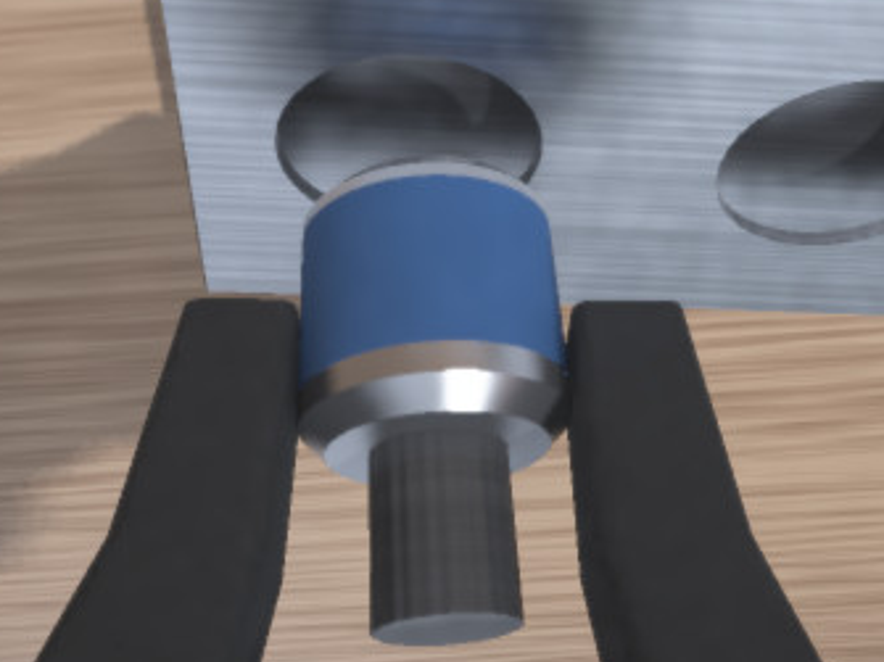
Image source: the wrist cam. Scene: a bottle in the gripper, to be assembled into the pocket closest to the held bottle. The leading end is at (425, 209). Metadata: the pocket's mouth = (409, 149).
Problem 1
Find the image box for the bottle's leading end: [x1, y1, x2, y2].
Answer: [328, 155, 521, 256]
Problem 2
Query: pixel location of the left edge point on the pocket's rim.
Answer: (275, 146)
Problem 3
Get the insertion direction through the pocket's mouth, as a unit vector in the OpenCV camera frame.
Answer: [-0.01, -0.71, 0.71]
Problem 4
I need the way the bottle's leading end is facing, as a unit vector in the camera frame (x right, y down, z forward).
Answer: [-0.07, -0.78, 0.62]
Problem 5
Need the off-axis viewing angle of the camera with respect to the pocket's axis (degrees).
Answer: 50°
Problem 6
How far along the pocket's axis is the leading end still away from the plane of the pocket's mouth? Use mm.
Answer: 3.2 mm
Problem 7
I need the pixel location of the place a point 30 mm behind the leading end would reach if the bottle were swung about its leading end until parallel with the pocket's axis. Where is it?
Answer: (418, 567)
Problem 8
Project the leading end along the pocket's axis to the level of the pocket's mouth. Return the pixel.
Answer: (425, 181)
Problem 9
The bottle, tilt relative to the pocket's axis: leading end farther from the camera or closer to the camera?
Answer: Closer
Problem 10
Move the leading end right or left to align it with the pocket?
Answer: Left
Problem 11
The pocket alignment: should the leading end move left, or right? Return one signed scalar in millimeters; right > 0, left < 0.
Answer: -1.5
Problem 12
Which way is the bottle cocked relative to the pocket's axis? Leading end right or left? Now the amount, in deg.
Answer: Left, 4°
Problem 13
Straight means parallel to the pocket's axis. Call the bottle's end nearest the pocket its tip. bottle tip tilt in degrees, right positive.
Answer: -4
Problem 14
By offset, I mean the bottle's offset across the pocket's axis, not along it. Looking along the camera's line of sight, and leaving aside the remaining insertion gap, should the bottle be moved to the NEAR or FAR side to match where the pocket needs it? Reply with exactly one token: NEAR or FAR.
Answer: NEAR
